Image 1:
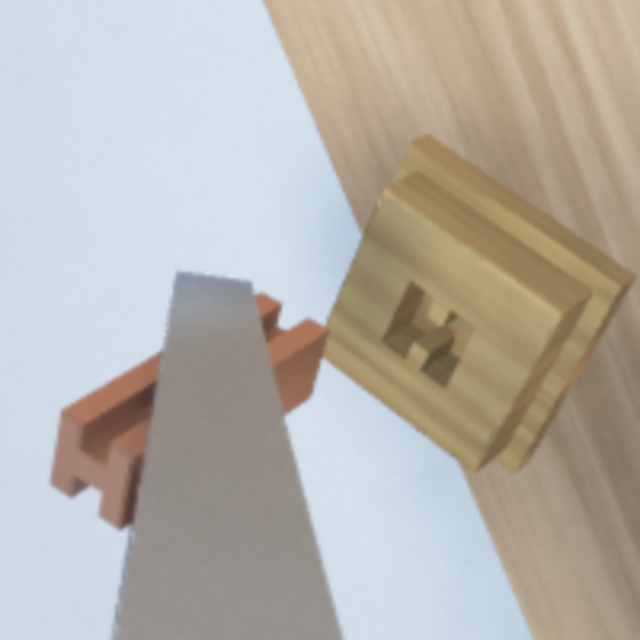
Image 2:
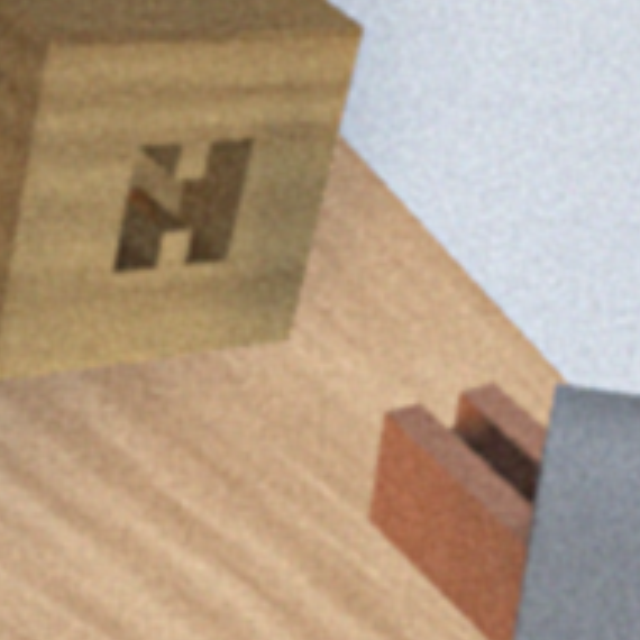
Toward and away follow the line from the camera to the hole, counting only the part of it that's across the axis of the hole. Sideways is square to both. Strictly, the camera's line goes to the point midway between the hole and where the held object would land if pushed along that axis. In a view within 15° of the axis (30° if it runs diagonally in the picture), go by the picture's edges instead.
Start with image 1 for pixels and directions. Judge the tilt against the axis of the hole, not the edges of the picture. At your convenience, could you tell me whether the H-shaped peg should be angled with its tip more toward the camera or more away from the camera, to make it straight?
Toward
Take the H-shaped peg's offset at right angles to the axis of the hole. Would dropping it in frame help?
Yes
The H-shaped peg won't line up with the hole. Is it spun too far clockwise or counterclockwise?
It's spun 8° too far counterclockwise.
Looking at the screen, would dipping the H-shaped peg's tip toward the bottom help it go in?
Yes
